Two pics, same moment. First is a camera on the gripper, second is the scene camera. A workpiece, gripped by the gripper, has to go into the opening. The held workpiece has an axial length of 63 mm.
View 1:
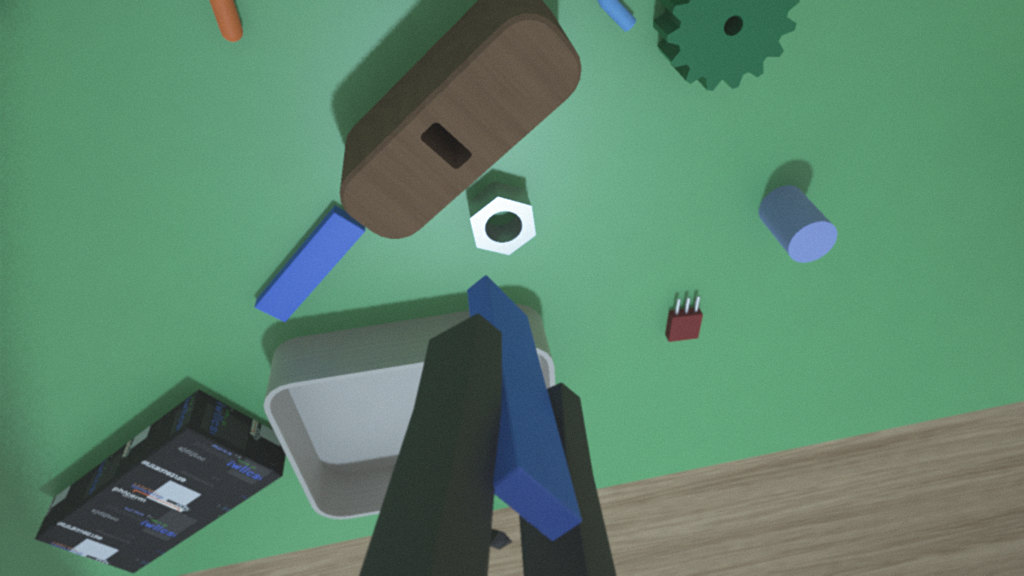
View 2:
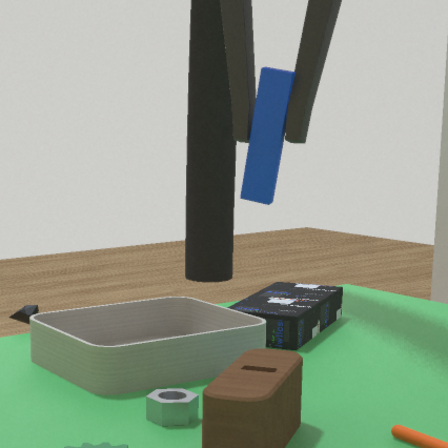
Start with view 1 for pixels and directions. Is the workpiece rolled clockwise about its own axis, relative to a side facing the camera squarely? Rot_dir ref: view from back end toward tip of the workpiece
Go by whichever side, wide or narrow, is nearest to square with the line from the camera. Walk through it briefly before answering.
Across its tip, its midline runs from [488, 311] to [507, 295]
Square to the camera, that would run from [485, 305] to [510, 301]
So it's rolled about 31° counterclockwise
Answer: no
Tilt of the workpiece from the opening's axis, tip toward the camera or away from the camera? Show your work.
Tip at [497, 303]
50 mm back along its center line: [525, 447]
If it were straight, that would be at [533, 488]
The difference has a component of 36.7 px toward the camera
At about 3.51 px/mm, that's 36.7 / 3.51 = 10.5 mm
Its back end leans asin(10.5 / 50) = 12° that way, so its tip points away from the camera
Answer: away
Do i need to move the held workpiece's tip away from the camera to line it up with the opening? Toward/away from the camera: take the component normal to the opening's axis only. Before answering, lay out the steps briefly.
View 1: tip at [497, 303], opening at [446, 146]
View 2: tip at [256, 200], opening at [259, 368]
Let g be the gap along the axis, d the offset away from view 1's camera, and s the offset to the right in view 1
s ≈ 6.7 mm
In view 1 it looks 36.7 mm out along the axis: 0.45 g + 0.89 d - 0.03 s = 36.7
In view 2 it looks 82.1 mm out along the axis: 0.96 g + 0.21 d - 0.17 s = 82.1
Solving: g = 87.3 mm, d = -2.7 mm
Answer: yes
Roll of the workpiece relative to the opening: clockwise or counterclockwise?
clockwise
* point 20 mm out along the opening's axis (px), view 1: [450, 175]
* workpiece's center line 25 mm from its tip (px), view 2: [264, 150]
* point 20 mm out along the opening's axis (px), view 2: [260, 331]
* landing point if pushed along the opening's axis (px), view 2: [252, 372]
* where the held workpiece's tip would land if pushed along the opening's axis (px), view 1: [465, 135]
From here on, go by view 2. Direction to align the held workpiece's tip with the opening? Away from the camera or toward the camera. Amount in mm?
6.4 mm away
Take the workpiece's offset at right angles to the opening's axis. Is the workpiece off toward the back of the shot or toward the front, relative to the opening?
Toward the front
